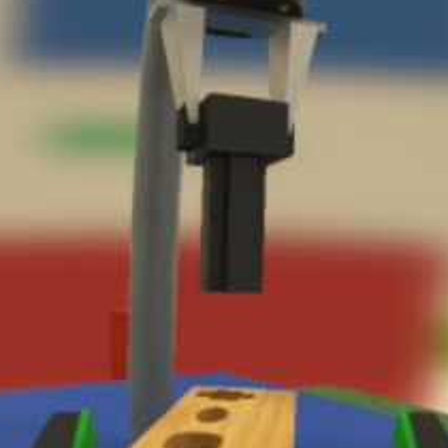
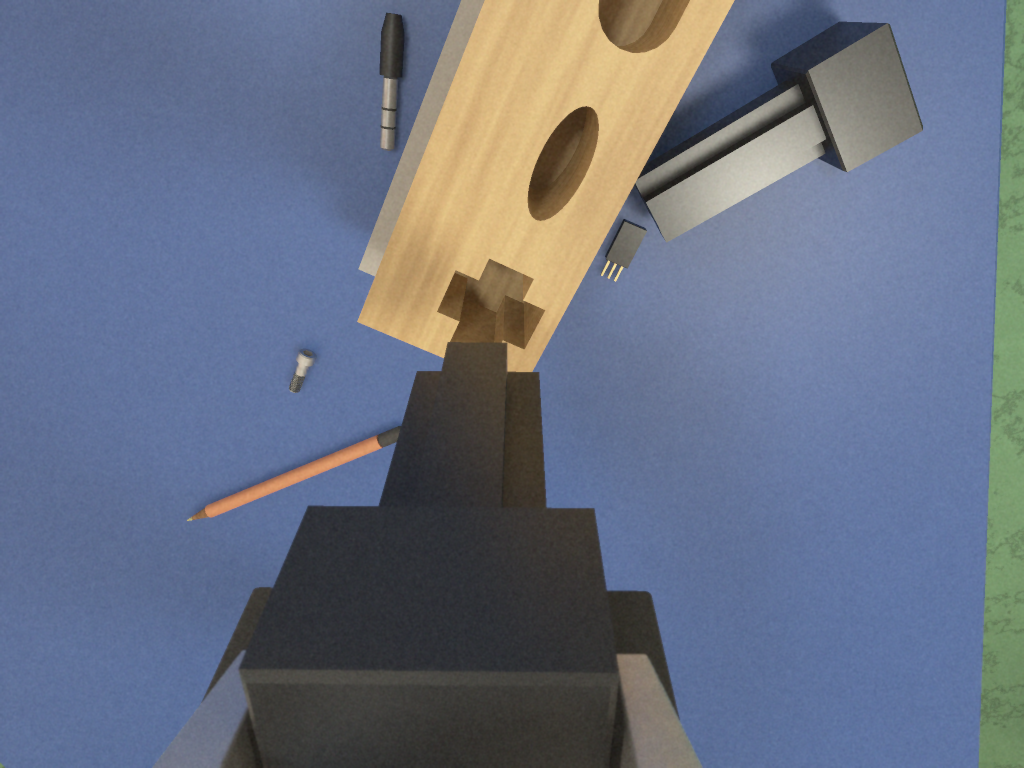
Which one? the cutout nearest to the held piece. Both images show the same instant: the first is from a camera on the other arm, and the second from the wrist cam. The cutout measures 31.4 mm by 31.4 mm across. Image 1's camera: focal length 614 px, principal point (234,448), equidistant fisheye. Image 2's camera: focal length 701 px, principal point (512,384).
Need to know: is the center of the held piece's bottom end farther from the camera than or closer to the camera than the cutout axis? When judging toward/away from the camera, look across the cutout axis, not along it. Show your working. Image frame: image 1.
Image 1: tip at (230,292), cutout at (226,394)
Image 2: tip at (478,397), cutout at (491,311)
Let g be the gap along the axis, d the offset away from image 1's camera, and s the offset to the right in image 1
s ≈ 0.8 mm
In image 1 it looks 54.7 mm out along the axis: 0.98 g + 0.18 d = 54.7
In image 2 it looks 21.9 mm out along the axis: 0.38 g + 0.9 d - 0.2 s = 21.9
Solving: g = 55.6 mm, d = 1.0 mm
Final answer: Farther

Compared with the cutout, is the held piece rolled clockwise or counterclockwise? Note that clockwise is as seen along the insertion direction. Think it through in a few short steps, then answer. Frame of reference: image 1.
Across its tip, its midline runs from (202,291) to (257,293)
Matched to the cutout, that would run from (202,291) to (259,293)
So it's rolled about 25° counterclockwise
Final answer: Counterclockwise

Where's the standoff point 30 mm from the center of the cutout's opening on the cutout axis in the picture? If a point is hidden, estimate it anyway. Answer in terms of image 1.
(227,339)

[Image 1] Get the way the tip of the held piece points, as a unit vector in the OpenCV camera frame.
[-0.03, 0.96, 0.27]

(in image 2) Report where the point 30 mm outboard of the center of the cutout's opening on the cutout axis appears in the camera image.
(487,350)

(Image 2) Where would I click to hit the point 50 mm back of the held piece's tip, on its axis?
(465,524)

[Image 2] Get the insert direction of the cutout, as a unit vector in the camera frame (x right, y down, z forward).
[0.01, -0.47, 0.88]

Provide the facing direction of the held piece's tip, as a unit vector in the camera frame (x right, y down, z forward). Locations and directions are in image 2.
[0.01, -0.47, 0.88]

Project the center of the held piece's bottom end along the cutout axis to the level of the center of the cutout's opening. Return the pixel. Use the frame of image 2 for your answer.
(487,313)

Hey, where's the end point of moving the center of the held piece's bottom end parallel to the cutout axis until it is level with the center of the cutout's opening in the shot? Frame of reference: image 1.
(227,394)
